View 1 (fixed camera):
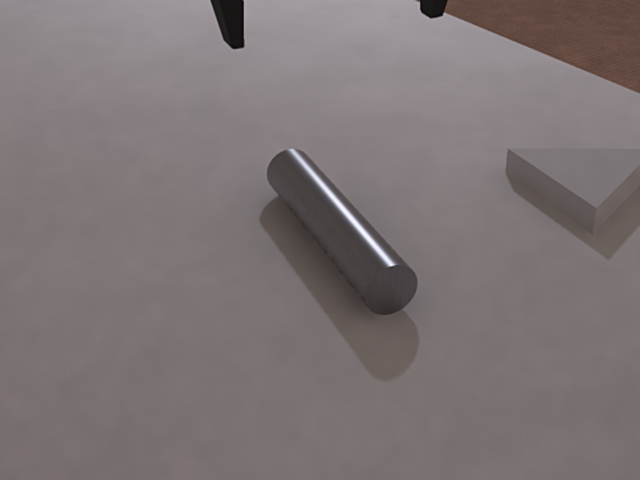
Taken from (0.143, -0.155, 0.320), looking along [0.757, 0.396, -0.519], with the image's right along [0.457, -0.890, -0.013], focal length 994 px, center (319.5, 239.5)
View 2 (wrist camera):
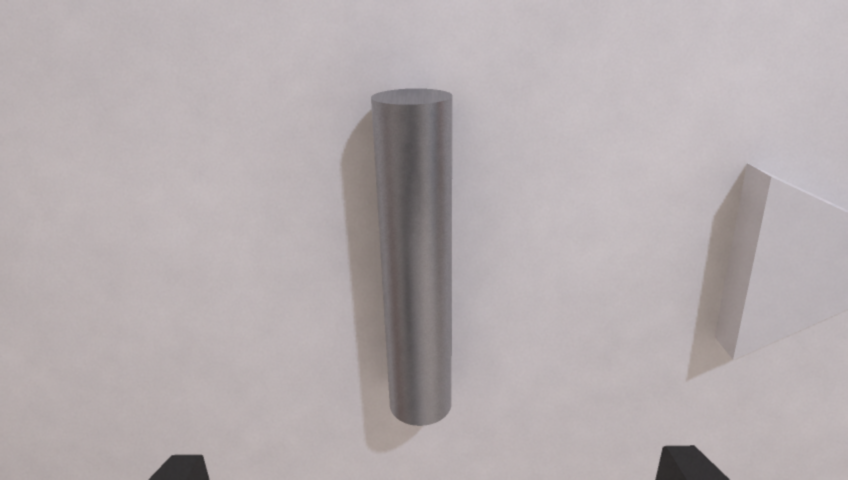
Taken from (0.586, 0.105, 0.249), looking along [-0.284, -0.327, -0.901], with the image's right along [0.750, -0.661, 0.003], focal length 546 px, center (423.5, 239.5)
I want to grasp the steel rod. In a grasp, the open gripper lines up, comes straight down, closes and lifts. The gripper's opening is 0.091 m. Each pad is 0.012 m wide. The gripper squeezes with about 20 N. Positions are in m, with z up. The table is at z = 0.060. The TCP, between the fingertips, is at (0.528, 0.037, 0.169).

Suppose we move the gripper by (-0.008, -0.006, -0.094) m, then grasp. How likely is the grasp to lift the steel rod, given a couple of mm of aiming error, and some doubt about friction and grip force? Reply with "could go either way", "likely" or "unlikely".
could go either way
